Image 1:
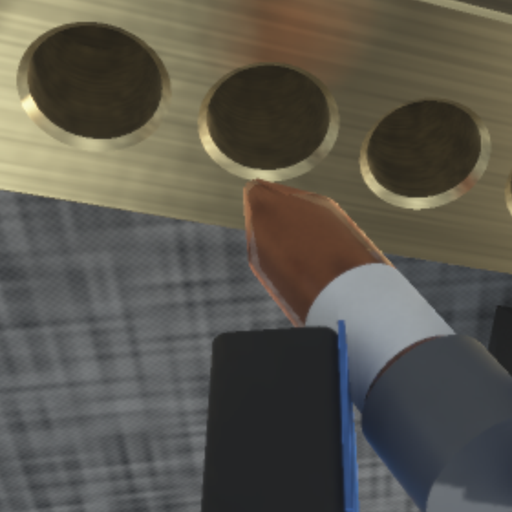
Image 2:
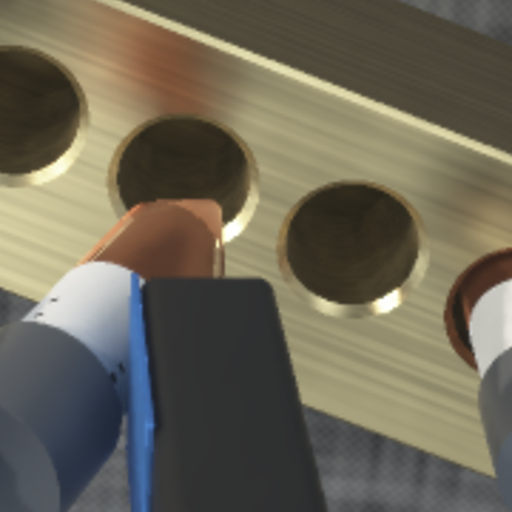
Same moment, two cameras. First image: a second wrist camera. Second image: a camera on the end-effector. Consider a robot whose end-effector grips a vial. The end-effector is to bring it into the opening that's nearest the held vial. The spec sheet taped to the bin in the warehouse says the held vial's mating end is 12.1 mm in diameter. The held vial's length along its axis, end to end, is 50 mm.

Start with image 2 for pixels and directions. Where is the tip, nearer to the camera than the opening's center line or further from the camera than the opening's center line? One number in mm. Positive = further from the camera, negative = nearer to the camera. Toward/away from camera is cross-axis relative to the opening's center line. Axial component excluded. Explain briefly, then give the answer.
Image 2: tip at [208, 211], opening at [183, 183]
Image 1: tip at [254, 189], opening at [269, 124]
Let g be the gap along the axis, d the offset away from image 2's camera, and s the offset to the right in image 2
s ≈ 2.8 mm
In image 2 it looks 2.8 mm out along the axis: 0.45 g + 0.89 d - 0.01 s = 2.8
In image 1 it looks 7.3 mm out along the axis: 0.55 g - 0.83 d + 0.03 s = 7.3
Solving: g = 10.2 mm, d = -2.0 mm
Answer: -2.0

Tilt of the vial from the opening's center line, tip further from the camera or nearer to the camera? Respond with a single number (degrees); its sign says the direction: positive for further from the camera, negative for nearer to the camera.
1

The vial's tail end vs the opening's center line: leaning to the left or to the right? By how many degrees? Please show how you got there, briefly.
Tip at [208, 211]
30 mm back along its center line: [86, 352]
If it were straight, that would be at [210, 373]
The difference has a component of 124.8 px to the left
At about 11.12 px/mm, that's 124.8 / 11.12 = 11.2 mm
Its tail end leans asin(11.2 / 30) = 22° that way, so its tip points to the right
Answer: Left, 22 degrees

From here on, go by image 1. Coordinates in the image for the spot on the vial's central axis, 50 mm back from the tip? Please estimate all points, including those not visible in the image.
[493, 475]

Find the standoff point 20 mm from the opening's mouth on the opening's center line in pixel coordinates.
[282, 226]

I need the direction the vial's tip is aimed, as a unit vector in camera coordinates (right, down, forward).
[-0.53, -0.61, 0.59]

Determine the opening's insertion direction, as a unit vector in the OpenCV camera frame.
[-0.18, -0.71, 0.68]

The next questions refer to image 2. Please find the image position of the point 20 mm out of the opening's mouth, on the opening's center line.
[181, 276]

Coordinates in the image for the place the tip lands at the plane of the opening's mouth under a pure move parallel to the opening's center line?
[208, 168]

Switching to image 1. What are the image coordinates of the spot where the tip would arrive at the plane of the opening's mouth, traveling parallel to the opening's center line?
[249, 140]
